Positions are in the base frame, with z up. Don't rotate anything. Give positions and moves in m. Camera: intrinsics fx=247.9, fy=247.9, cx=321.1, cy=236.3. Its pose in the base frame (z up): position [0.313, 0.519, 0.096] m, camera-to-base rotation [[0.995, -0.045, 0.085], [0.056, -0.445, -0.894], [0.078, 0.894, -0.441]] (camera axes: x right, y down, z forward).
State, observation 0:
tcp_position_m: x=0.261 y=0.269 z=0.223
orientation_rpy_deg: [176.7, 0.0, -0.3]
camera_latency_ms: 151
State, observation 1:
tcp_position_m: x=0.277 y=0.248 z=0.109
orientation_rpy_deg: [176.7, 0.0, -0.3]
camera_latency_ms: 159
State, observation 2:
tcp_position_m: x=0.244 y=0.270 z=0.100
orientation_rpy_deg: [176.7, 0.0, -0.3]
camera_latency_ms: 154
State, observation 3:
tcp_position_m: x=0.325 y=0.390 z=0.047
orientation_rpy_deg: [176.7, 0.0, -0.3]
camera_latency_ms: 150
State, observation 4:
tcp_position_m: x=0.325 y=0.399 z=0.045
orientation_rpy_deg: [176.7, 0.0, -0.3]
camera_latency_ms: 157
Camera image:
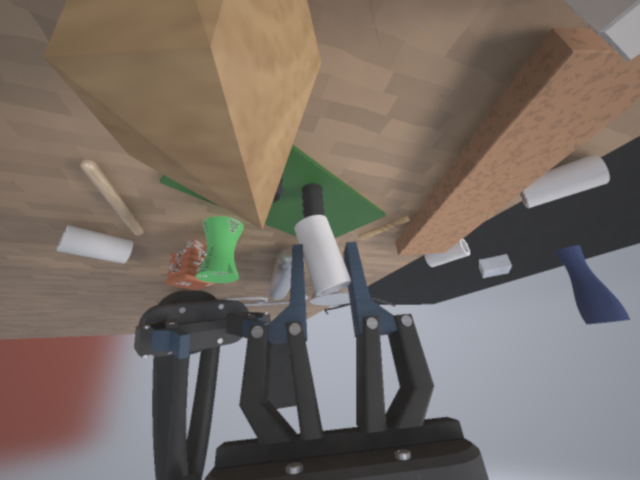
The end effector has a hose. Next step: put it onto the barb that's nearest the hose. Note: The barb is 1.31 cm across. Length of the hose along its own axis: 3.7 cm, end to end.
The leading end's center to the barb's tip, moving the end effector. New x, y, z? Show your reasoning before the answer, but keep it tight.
Now at x=0.325 y=0.399 z=0.045
Move by x=0.003 y=-0.005 z=-0.006
x: 0.325 + 0.003 = 0.328
y: 0.399 - 0.005 = 0.394
z: 0.045 - 0.006 = 0.039
Answer: x=0.328 y=0.394 z=0.039
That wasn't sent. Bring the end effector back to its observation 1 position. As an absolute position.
x=0.277 y=0.248 z=0.109
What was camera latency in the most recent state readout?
157 ms
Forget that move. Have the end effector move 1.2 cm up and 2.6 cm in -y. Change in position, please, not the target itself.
x=0.000 y=-0.026 z=0.012
